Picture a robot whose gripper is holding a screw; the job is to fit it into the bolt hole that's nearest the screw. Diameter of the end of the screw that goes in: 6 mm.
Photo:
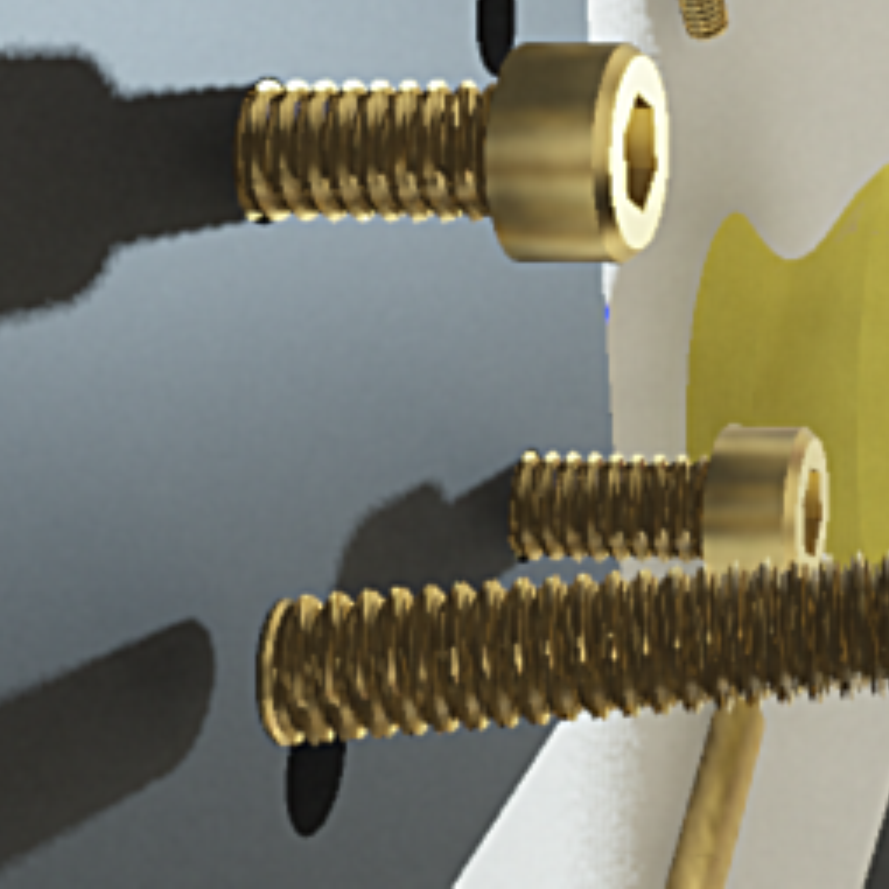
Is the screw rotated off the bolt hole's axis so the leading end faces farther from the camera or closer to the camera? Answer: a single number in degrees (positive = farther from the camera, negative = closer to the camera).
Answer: -5

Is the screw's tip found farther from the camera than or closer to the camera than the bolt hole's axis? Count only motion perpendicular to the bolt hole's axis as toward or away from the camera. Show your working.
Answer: Leading end at [277, 671], bolt hole at [316, 761]
Gap along the axis ≈ 2.5 mm
Pushed straight in, it lands at [219, 669]
Its miss has a component of 109.1 px closer to the camera
Scale that way ≈ 9.95 px/mm
Offset = 109.1 / 9.95 = 11.0 mm
Answer: closer

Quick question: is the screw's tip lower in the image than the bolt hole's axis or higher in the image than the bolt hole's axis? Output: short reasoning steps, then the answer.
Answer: Leading end at [277, 671], bolt hole at [316, 761]
Gap along the axis ≈ 2.5 mm
Pushed straight in, it lands at [219, 669]
Its miss has a component of 89.2 px up in the image
Scale that way ≈ 24.81 px/mm
Offset = 89.2 / 24.81 = 3.6 mm
Answer: higher

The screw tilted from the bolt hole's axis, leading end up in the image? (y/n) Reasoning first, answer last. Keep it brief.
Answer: Leading end at [277, 671]
20 mm back along its center line: [765, 633]
If it were straight, that would be at [756, 686]
The difference has a component of 55.0 px up in the image
At about 25.97 px/mm, that's 55.0 / 25.97 = 2.1 mm
Its back end leans asin(2.1 / 20) = 6° that way, so its leading end points down in the image
Answer: no

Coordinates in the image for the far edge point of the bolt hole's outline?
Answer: [344, 761]

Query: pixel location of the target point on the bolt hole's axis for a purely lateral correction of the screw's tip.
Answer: [369, 763]

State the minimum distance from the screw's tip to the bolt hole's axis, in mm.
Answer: 11.5 mm
